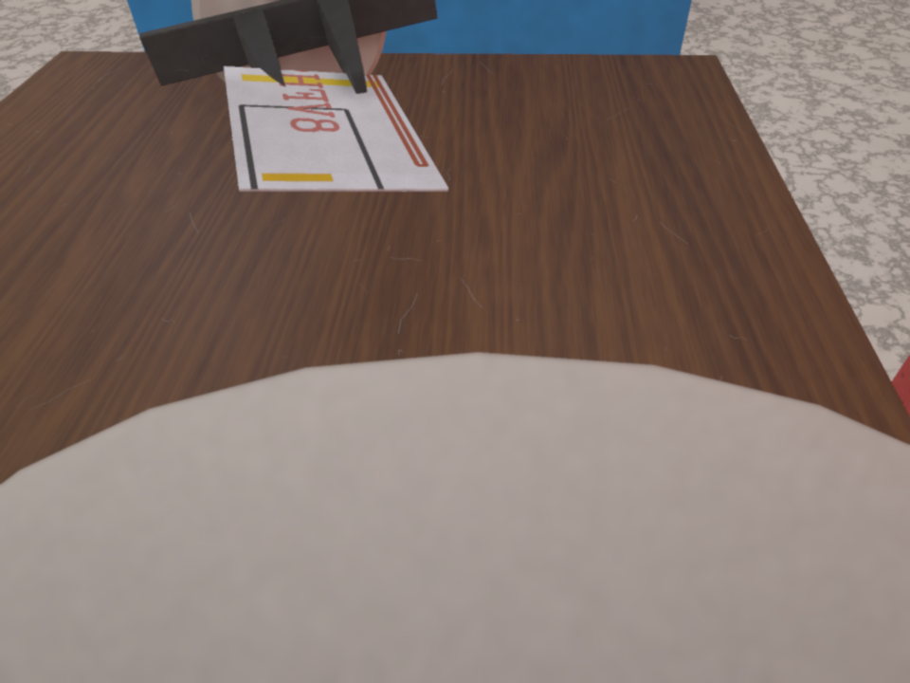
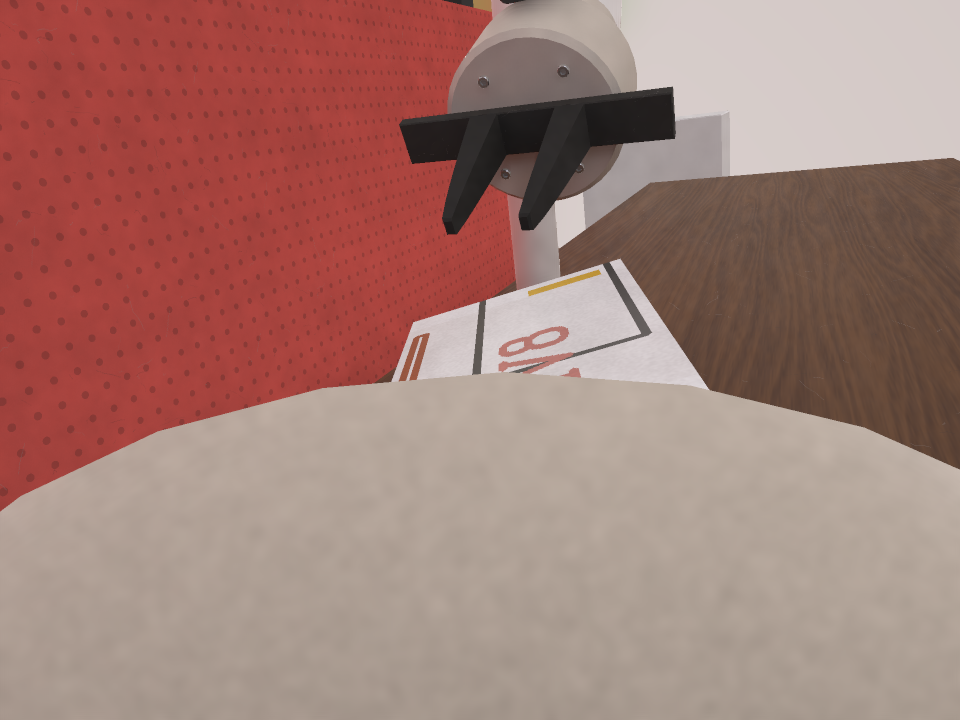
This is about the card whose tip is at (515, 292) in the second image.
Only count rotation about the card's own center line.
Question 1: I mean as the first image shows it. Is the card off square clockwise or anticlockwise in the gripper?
Clockwise
